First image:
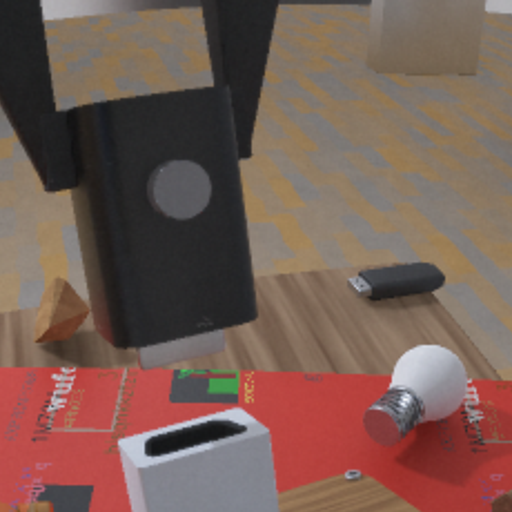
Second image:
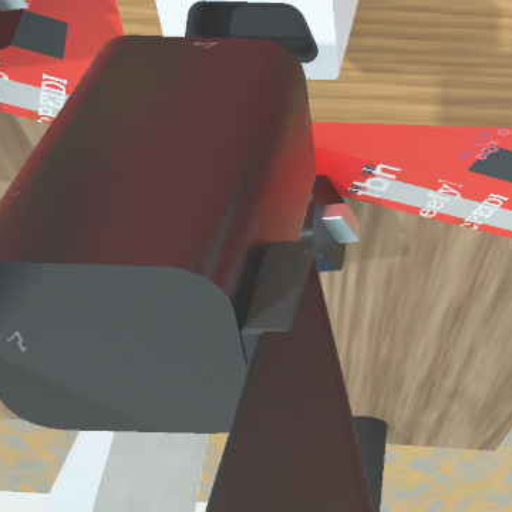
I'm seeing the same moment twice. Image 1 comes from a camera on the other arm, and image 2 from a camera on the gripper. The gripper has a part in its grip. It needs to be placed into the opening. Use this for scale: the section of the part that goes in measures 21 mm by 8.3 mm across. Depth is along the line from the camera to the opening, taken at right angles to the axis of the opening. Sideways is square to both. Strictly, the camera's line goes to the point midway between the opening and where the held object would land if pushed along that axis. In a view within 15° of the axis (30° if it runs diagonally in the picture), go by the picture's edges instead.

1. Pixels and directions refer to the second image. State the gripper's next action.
It's lined up and straight, so push it straight in.
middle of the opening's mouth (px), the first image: (192, 436)
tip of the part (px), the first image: (179, 356)
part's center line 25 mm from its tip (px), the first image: (162, 250)
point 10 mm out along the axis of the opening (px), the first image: (185, 396)
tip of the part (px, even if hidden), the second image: (223, 91)
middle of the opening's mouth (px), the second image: (248, 32)
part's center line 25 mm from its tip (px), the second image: (185, 182)
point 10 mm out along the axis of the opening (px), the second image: (237, 60)
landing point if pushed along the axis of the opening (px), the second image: (248, 34)
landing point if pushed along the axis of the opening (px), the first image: (192, 436)
